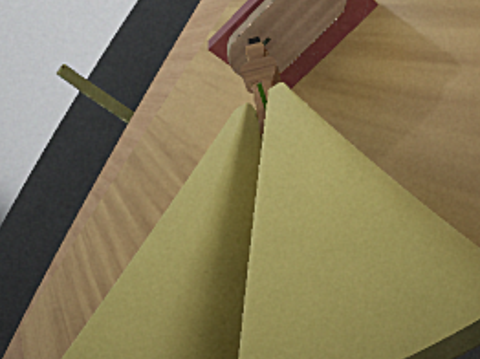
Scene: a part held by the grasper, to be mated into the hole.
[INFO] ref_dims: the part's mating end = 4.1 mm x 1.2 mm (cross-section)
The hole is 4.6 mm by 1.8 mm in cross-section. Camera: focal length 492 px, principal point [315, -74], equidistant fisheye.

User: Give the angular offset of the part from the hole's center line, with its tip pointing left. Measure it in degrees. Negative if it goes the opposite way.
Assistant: -1
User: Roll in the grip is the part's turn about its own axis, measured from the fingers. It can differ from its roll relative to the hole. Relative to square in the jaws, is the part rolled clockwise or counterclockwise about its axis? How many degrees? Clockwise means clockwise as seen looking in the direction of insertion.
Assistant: Hard to tell from this view: probably between 26° clockwise and 17° counterclockwise. I'd look again from closer, or from another side.
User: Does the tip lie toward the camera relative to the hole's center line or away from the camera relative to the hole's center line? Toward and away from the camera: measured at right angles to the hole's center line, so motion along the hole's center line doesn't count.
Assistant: Toward
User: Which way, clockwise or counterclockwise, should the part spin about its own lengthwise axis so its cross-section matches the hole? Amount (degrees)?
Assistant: Can't tell exactly from this view: probably between 28° counterclockwise and 70° counterclockwise. A closer look or another angle would help.
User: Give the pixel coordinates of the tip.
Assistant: [253, 39]
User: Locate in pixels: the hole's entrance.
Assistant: [264, 42]
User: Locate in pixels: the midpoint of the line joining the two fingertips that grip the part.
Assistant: [268, 108]
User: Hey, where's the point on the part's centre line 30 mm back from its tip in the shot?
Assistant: [262, 84]
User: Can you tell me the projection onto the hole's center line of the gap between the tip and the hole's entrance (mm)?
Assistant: 0.2 mm
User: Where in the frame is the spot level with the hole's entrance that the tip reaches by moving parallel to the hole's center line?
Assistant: [253, 38]
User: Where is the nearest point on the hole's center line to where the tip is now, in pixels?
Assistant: [264, 42]
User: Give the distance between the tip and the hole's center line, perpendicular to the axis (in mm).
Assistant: 4.2 mm
